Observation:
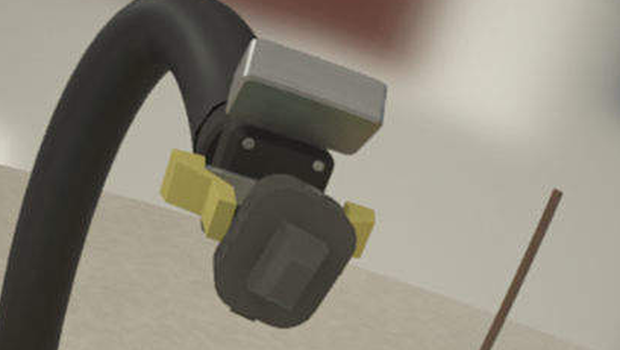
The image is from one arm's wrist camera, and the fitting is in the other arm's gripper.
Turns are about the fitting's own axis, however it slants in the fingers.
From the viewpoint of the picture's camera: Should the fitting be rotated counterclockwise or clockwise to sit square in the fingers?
Counterclockwise

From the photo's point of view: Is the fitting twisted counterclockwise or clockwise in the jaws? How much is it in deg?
Clockwise, 11°

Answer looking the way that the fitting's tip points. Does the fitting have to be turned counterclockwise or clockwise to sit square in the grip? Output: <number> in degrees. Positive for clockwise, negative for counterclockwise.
11

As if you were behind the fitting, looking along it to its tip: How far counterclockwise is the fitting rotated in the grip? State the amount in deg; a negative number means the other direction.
11
